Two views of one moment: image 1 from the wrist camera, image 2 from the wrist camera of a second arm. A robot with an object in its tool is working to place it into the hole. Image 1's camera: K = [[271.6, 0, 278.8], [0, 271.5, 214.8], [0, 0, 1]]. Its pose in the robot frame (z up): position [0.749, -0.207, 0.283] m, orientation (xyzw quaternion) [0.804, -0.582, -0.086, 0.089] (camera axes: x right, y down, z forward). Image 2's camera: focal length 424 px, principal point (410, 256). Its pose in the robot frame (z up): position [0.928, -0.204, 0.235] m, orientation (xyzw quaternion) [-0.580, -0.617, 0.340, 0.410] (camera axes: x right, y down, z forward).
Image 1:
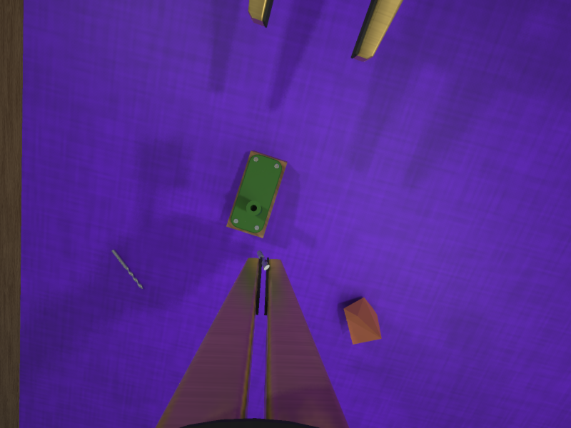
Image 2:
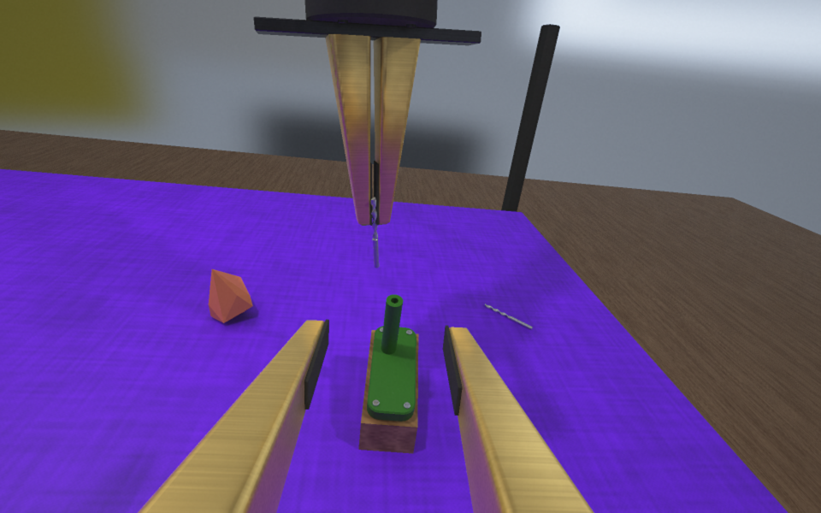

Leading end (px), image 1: (259, 252)
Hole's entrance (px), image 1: (253, 208)
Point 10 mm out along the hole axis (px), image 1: (252, 207)
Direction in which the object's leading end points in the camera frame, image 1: [-0.14, 0.00, 0.99]
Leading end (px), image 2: (376, 266)
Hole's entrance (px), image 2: (394, 300)
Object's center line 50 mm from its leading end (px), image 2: (373, 205)
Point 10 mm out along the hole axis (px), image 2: (396, 289)
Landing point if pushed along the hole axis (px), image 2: (376, 267)
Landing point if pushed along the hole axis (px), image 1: (259, 252)
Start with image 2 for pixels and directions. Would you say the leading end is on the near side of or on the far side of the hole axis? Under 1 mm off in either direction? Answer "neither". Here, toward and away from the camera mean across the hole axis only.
Far side
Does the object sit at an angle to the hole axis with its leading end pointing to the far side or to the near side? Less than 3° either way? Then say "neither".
neither
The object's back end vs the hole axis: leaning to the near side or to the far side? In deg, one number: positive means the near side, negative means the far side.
+1
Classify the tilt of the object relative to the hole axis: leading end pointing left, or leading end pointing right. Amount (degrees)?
Right, 5°
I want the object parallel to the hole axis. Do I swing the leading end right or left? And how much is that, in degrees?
Left, 5°
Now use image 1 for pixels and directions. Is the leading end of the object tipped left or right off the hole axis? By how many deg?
Left, 5°
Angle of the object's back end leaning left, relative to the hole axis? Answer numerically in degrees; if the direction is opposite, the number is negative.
-5
